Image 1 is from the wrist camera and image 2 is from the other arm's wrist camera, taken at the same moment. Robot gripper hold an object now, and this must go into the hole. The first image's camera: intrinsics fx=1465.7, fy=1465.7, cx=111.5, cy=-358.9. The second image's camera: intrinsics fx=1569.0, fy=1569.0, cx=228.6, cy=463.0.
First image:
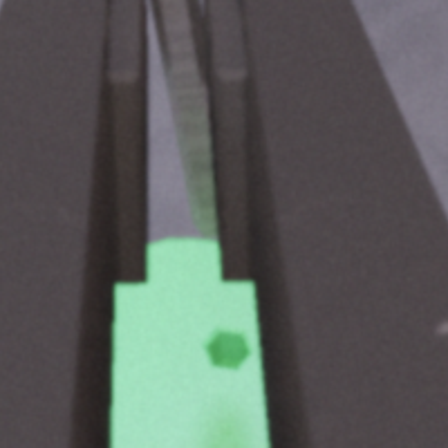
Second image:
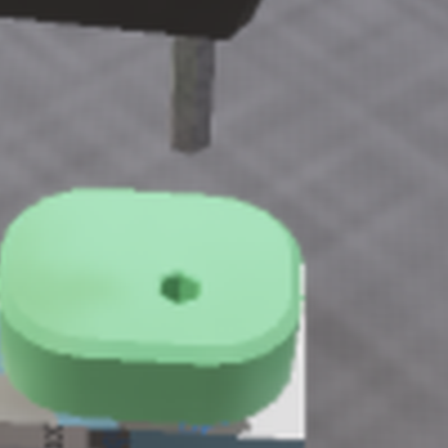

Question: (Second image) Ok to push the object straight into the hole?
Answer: Not yet. Swing the object's upper end 3 deg nearer to the camera, pivoting on its tip. Twist it 11 deg clockwise, as seen from its upper end. Then slide it straight in.
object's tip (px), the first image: [215, 222]
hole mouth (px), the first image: [227, 347]
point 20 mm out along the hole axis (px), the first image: [215, 219]
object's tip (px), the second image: [188, 143]
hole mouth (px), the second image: [180, 286]
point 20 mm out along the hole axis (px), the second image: [188, 140]
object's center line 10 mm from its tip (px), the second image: [193, 54]
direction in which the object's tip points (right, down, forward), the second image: [-0.06, 0.66, 0.75]
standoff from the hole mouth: 19.6 mm
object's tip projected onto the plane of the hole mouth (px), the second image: [180, 286]
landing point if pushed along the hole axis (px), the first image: [227, 347]
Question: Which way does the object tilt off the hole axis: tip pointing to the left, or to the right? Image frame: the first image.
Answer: right
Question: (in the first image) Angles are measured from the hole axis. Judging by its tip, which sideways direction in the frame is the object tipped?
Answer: Right
